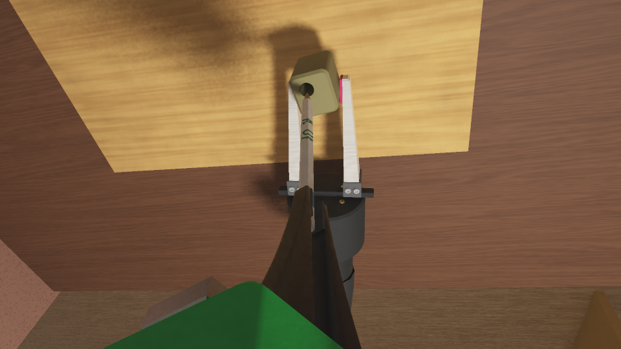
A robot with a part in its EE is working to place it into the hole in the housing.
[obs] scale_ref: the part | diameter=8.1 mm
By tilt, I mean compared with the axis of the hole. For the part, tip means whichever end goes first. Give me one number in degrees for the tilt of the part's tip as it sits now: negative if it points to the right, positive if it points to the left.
+6°
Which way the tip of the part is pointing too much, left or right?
It points too much to the left.
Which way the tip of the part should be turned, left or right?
It should be turned to the right.
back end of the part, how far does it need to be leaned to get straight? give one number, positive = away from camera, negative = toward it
+3°
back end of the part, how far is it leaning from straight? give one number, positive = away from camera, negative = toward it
-3°
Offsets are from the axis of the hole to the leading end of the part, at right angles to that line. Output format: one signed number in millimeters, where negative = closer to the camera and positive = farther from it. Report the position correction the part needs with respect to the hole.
-2.1
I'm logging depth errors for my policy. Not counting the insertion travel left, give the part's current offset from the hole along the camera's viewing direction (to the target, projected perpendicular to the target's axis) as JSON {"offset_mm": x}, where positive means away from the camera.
{"offset_mm": 2.1}
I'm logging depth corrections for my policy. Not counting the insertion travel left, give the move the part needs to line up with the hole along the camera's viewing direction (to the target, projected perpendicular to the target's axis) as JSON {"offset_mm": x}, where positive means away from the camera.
{"offset_mm": -2.1}
